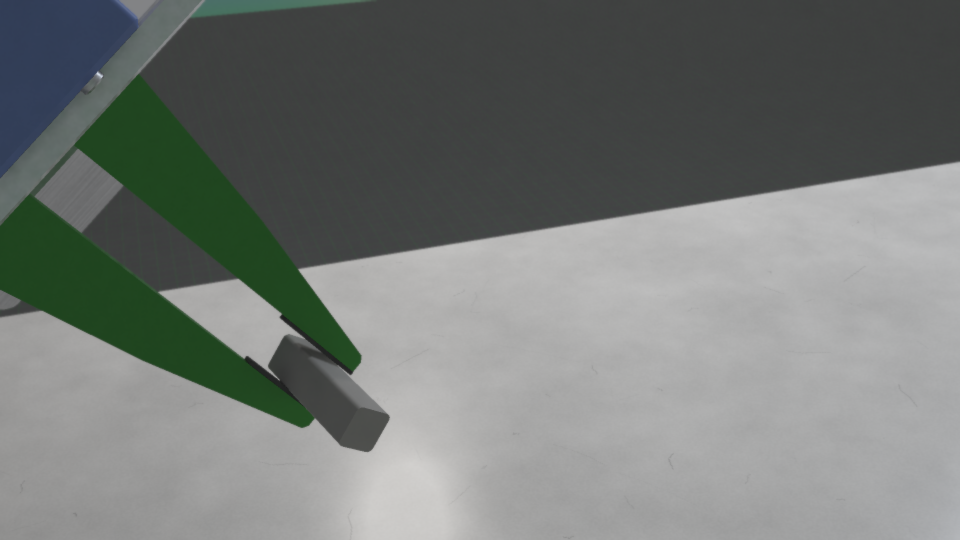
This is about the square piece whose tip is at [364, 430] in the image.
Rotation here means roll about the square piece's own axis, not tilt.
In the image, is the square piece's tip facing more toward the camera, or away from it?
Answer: toward
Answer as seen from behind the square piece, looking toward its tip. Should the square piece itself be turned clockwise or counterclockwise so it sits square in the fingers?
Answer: counterclockwise
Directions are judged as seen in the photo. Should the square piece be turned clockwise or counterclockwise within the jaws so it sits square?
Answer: clockwise
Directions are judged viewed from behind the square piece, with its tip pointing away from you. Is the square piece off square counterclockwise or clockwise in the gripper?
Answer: clockwise
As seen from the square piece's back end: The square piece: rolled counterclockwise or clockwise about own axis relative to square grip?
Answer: clockwise
